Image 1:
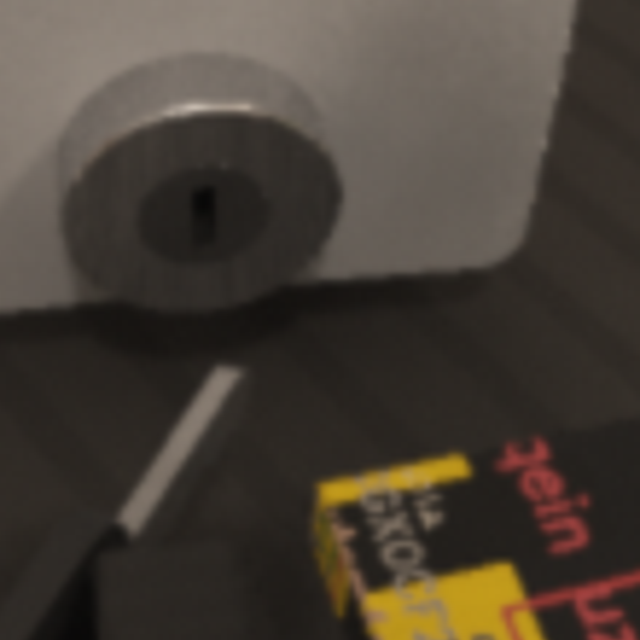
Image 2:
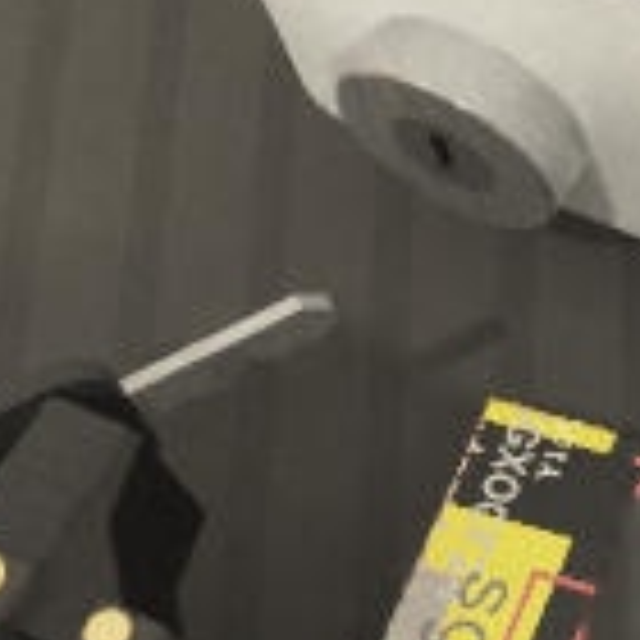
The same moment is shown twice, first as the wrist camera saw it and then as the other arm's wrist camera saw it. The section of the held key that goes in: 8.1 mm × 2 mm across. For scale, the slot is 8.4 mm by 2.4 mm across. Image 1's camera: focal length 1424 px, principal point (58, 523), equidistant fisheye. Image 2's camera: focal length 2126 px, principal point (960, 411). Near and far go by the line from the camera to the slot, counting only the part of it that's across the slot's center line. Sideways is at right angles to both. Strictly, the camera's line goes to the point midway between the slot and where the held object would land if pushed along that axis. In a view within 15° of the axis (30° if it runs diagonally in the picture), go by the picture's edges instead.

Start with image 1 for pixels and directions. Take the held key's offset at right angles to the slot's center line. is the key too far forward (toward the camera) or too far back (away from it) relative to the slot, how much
too far forward, 2.5 mm
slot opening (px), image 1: (203, 217)
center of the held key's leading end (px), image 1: (241, 378)
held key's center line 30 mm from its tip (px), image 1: (81, 626)
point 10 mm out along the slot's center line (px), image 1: (218, 285)
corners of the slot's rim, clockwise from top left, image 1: (192, 188), (215, 186), (214, 244), (192, 246)
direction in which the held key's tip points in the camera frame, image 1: [0.50, -0.72, 0.48]
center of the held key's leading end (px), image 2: (332, 307)
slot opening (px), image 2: (444, 154)
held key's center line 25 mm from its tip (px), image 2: (126, 409)
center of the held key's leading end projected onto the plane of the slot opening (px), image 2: (439, 142)
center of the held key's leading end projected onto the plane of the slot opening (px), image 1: (203, 198)

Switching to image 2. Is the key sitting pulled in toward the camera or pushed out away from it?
Pulled in toward the camera, 2.3 mm.
